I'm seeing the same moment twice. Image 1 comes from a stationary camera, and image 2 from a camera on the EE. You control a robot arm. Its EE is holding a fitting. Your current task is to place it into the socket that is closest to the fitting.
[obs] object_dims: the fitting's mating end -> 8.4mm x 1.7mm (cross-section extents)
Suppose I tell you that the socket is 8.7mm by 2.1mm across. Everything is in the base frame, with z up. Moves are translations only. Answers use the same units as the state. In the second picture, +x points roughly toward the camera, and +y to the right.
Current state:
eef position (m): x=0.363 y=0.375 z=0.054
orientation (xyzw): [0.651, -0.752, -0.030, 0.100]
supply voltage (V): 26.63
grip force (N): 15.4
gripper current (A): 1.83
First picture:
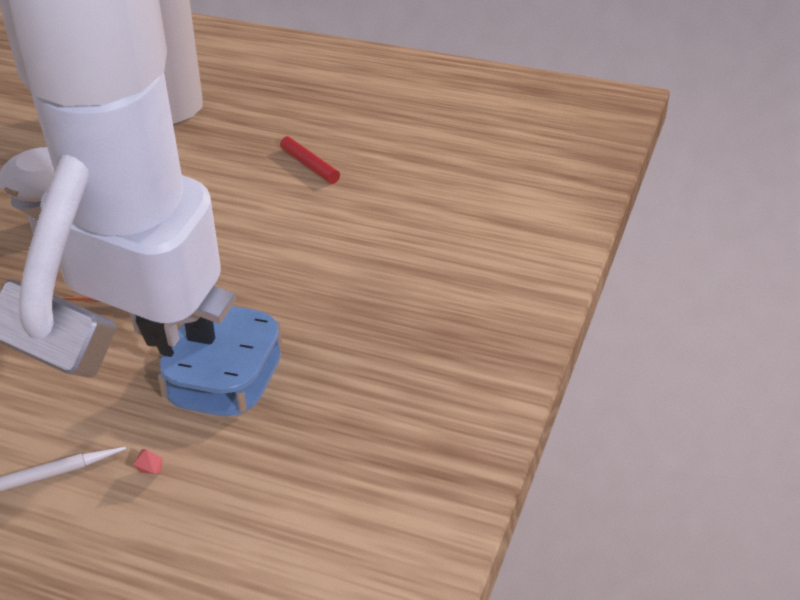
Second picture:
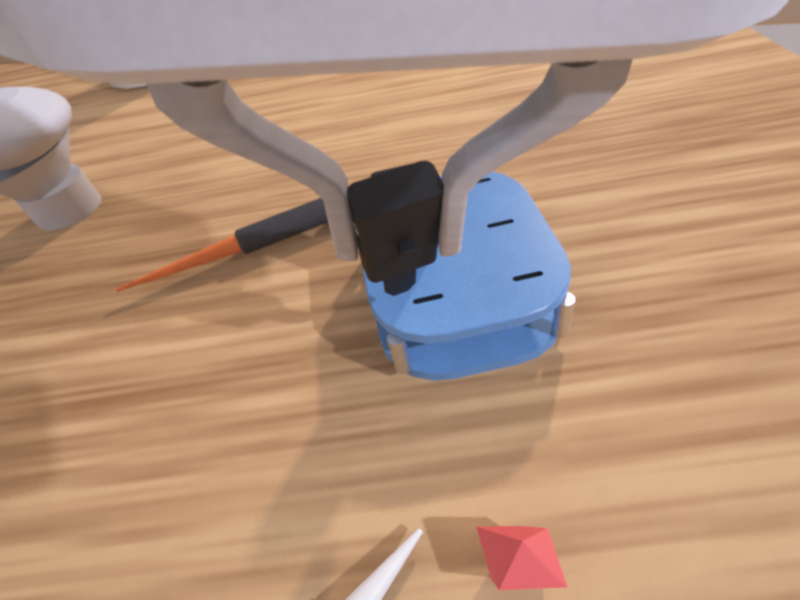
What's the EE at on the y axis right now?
0.375

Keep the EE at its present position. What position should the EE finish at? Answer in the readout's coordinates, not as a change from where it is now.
x=0.363 y=0.375 z=0.054
